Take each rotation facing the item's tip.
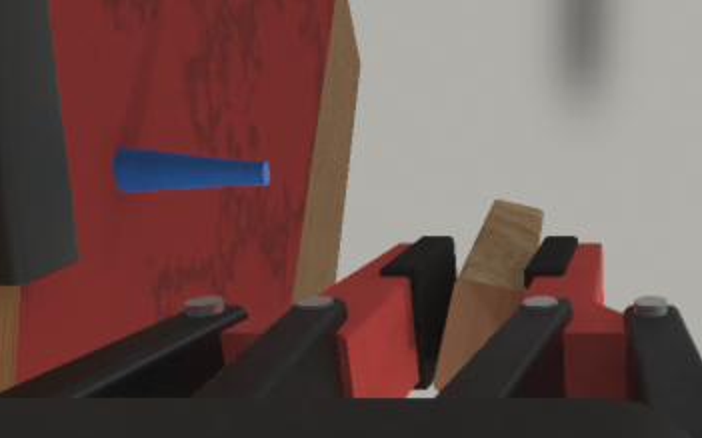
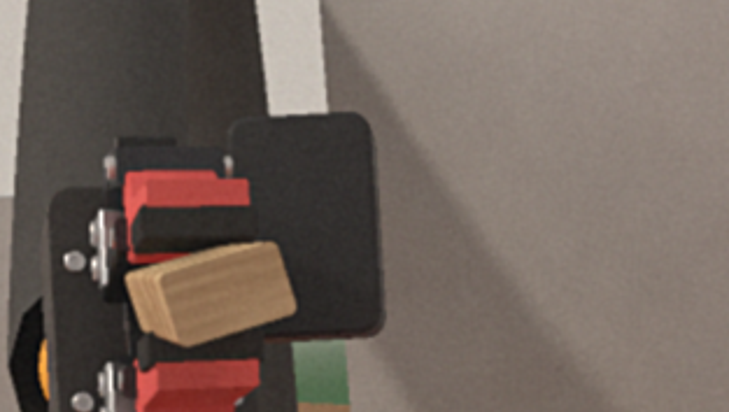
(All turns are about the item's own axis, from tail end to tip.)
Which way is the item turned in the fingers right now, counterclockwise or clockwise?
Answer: counterclockwise

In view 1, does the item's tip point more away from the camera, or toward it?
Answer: away
